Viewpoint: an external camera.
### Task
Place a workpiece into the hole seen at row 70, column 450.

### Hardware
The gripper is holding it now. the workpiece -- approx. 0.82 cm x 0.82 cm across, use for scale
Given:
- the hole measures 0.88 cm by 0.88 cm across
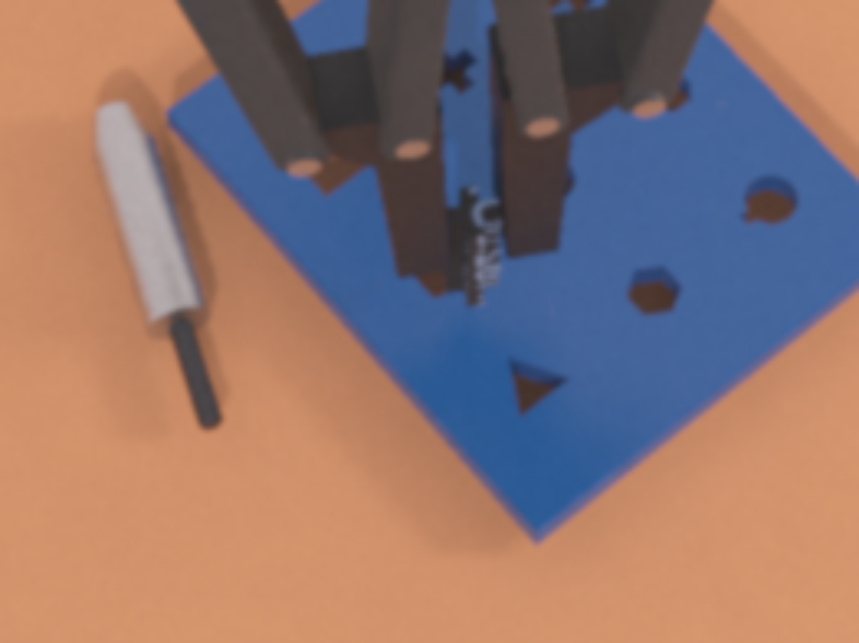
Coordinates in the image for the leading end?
[470, 282]

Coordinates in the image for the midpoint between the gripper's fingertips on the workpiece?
[471, 228]

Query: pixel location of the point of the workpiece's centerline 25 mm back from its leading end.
[472, 212]

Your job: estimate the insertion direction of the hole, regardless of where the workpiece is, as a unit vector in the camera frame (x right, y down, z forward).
[-0.01, 0.52, 0.86]

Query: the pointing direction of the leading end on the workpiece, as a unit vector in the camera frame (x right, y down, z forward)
[-0.02, 0.51, 0.86]

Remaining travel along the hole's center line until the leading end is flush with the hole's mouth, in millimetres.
11 mm

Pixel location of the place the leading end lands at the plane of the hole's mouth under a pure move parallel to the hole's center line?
[470, 312]

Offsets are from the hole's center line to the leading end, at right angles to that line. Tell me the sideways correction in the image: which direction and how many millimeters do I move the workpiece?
Left, 3 mm

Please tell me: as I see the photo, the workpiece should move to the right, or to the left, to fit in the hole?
To the left

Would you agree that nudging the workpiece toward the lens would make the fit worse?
Yes

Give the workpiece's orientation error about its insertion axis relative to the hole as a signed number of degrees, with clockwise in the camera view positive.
29°

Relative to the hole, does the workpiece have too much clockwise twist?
Yes.
